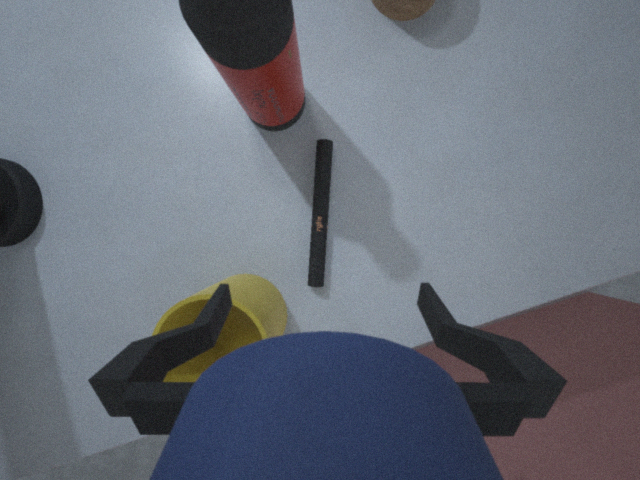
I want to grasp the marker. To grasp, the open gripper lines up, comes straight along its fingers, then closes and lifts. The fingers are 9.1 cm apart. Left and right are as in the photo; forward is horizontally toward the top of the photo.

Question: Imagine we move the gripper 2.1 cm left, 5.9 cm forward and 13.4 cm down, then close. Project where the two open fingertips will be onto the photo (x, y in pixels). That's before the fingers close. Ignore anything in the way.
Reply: (254, 201) and (348, 200)

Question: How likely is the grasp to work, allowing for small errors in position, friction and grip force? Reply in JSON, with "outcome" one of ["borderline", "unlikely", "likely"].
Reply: {"outcome": "likely"}

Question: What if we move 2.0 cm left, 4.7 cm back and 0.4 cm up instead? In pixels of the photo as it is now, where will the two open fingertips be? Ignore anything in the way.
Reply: (186, 393) and (377, 394)

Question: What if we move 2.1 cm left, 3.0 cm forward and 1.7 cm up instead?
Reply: (166, 232) and (382, 230)

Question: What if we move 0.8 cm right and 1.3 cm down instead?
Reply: (254, 288) and (426, 288)

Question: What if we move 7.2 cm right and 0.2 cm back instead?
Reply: (379, 299) and (570, 298)

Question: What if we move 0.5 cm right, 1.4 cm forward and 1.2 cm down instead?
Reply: (247, 263) and (421, 262)

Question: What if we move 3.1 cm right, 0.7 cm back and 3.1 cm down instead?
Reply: (299, 294) and (452, 294)

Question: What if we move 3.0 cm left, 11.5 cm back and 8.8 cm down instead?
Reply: (232, 406) and (342, 407)

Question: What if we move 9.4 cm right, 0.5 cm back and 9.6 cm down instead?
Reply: (381, 273) and (491, 273)
